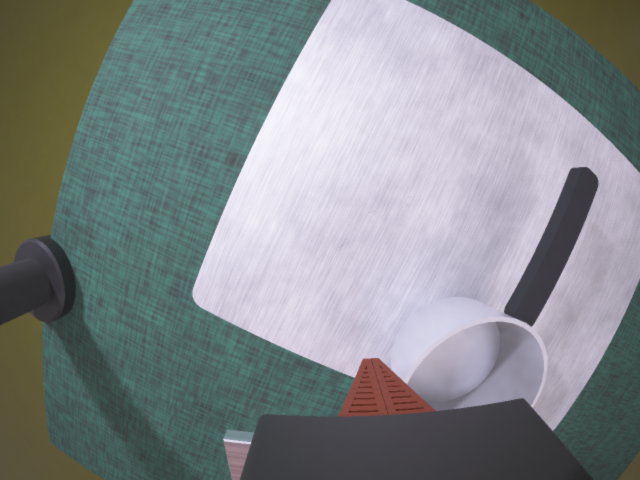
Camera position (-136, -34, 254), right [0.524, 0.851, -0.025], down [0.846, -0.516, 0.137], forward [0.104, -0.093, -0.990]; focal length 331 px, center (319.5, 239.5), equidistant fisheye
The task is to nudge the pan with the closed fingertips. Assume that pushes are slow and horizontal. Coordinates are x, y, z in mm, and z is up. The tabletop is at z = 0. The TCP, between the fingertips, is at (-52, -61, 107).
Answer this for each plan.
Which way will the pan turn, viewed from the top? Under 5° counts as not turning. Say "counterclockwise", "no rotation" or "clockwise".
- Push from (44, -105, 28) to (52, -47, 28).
counterclockwise
